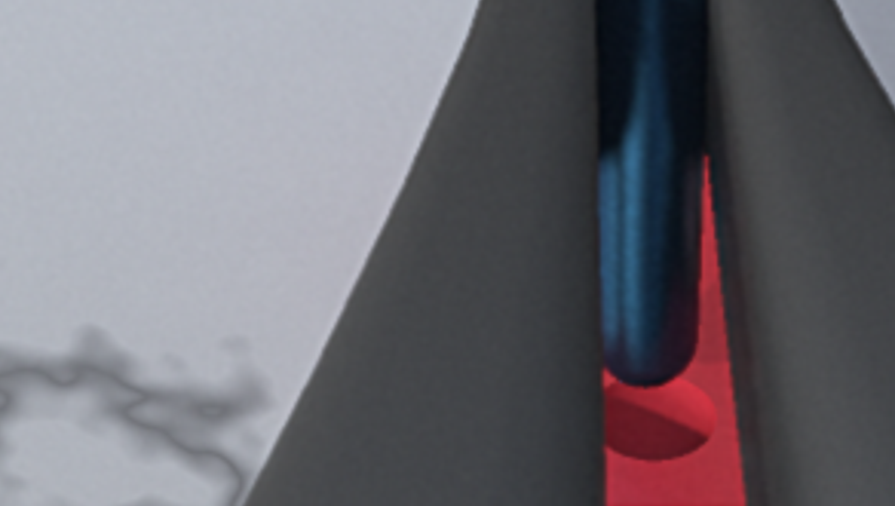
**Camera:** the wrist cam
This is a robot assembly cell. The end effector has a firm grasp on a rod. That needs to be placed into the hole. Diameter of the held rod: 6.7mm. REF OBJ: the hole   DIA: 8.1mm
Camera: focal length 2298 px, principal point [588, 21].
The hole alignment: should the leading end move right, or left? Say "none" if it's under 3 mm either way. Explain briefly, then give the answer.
Leading end at [644, 373], hole at [652, 416]
Gap along the axis ≈ 3.0 mm
Pushed straight in, it lands at [643, 409]
Its miss has a component of 8.7 px left
Scale that way ≈ 15.79 px/mm
Offset = 8.7 / 15.79 = 0.6 mm
So: none
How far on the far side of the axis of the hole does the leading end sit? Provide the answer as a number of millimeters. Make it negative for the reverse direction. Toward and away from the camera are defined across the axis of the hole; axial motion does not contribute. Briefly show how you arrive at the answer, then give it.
Leading end at [644, 373], hole at [652, 416]
Gap along the axis ≈ 3.0 mm
Pushed straight in, it lands at [643, 409]
Its miss has a component of 6.5 px away from the camera
Scale that way ≈ 10.72 px/mm
Offset = 6.5 / 10.72 = 0.6 mm
So: 0.6
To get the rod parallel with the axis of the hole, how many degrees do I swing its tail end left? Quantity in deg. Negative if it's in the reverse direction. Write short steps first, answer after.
Leading end at [644, 373]
20 mm back along its center line: [648, 114]
If it were straight, that would be at [649, 111]
The difference has a component of 0.0 px left
At about 17.22 px/mm, that's 0.0 / 17.22 = 0.0 mm
Its tail end leans asin(0.0 / 20) = 0° that way
So: 0
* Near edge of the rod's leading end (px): [644, 390]
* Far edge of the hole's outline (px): [653, 374]
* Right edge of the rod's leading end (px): [668, 374]
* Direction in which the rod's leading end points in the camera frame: [0.00, 0.84, 0.55]
